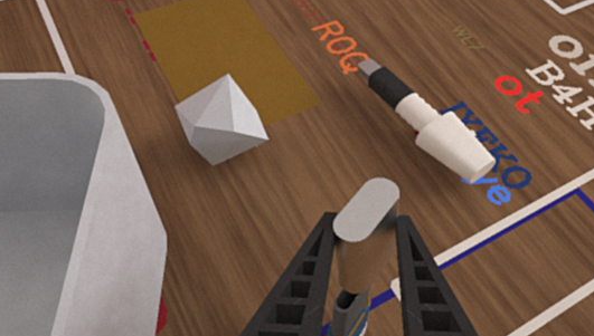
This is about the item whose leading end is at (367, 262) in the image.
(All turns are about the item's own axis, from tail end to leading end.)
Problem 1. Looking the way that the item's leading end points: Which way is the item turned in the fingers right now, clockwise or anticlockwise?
clockwise

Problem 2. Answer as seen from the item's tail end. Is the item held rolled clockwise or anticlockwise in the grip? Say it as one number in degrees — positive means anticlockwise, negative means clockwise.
-32

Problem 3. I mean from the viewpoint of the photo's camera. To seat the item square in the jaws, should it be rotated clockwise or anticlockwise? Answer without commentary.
anticlockwise
